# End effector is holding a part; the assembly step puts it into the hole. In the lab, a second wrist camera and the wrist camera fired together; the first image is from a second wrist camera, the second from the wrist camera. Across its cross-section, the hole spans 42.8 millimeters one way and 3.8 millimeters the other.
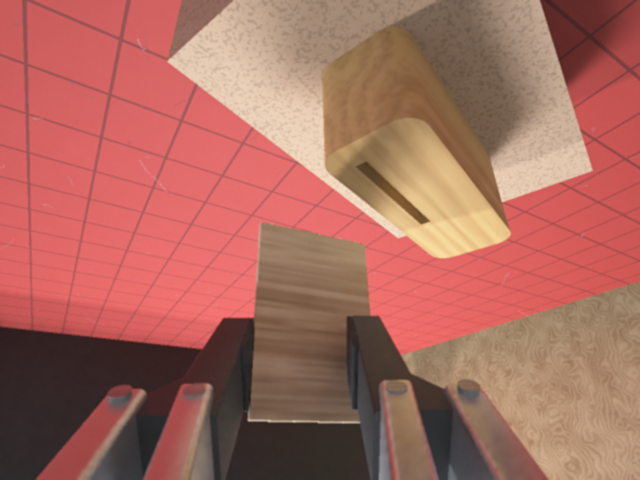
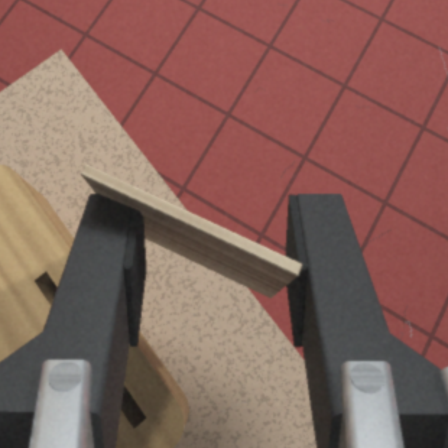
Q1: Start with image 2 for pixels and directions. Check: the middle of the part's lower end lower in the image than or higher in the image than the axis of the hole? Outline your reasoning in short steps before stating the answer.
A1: Leading end at (197, 259), hole at (88, 346)
Gap along the axis ≈ 1.9 mm
Pushed straight in, it lands at (197, 259)
Its miss has a component of 86.9 px up in the image
Scale that way ≈ 4.22 px/mm
Offset = 86.9 / 4.22 = 20.6 mm
=> Higher
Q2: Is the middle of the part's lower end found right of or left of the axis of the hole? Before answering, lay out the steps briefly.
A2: Leading end at (197, 259), hole at (88, 346)
Gap along the axis ≈ 1.9 mm
Pushed straight in, it lands at (197, 259)
Its miss has a component of 106.4 px right
Scale that way ≈ 4.0 px/mm
Offset = 106.4 / 4.0 = 26.6 mm
=> Right
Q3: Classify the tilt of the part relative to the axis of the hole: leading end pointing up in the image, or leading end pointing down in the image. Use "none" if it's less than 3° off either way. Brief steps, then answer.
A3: Leading end at (197, 259)
50 mm back along its center line: (190, 229)
If it were straight, that would be at (190, 229)
The difference has a component of 0.0 px up in the image
At about 5.43 px/mm, that's 0.0 / 5.43 = 0.0 mm
Its rear end leans asin(0.0 / 50) = 0° that way
=> none
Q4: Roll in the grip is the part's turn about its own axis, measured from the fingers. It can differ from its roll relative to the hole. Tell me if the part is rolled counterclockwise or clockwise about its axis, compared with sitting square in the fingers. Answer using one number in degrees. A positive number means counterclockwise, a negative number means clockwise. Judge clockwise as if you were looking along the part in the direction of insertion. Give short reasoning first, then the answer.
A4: Across its leading end, its midline runs from (124, 224) to (272, 294)
Square in the fingers, that would run from (116, 258) to (278, 259)
So it's rolled about 25° clockwise
=> -25
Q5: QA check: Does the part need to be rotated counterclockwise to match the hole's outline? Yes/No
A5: No
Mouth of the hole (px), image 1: (397, 196)
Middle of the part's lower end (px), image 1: (314, 234)
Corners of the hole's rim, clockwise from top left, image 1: (355, 166), (366, 161), (430, 221), (421, 224)
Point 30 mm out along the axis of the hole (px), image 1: (408, 283)
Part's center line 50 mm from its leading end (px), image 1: (316, 377)
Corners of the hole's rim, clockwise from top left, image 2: (33, 280), (46, 270), (147, 418), (134, 429)
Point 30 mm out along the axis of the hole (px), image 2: (64, 347)
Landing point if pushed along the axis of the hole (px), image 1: (314, 229)
